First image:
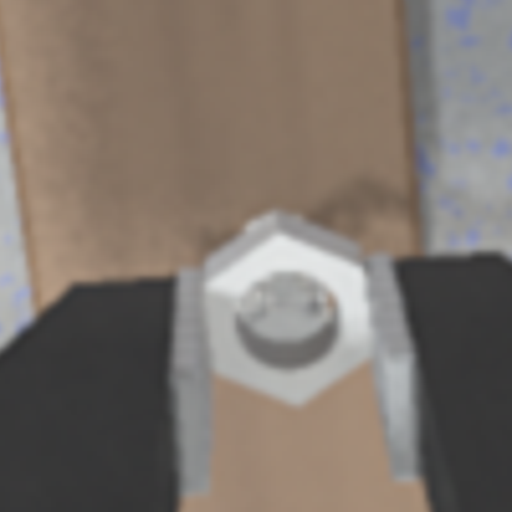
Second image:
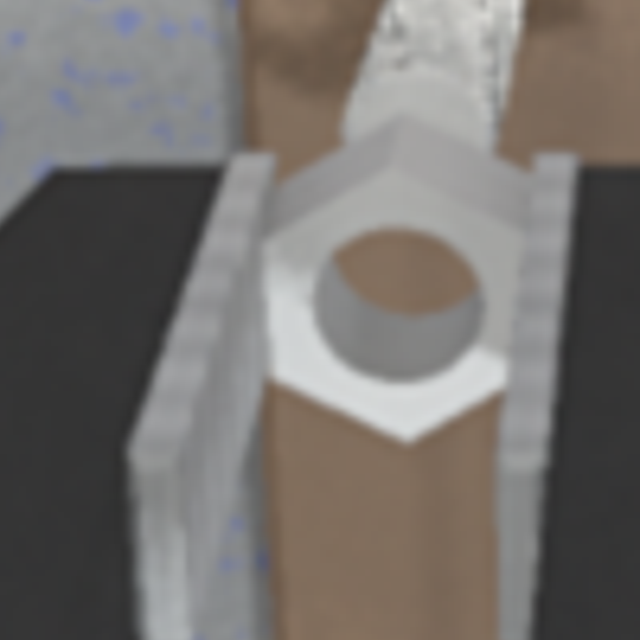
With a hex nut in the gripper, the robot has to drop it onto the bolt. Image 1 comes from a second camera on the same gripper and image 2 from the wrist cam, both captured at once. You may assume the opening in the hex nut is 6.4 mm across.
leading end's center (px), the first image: [286, 293]
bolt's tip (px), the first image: [286, 348]
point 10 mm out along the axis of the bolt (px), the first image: [291, 417]
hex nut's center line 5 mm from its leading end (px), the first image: [288, 320]
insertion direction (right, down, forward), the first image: [0.05, -0.38, 0.92]
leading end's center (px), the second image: [412, 241]
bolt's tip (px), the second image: [418, 140]
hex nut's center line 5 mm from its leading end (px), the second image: [398, 304]
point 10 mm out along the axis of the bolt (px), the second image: [388, 249]
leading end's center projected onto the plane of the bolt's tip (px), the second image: [414, 236]
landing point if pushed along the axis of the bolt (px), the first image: [285, 290]

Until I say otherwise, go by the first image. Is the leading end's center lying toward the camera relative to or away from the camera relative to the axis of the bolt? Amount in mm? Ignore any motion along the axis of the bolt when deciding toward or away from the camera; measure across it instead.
toward, 4 mm
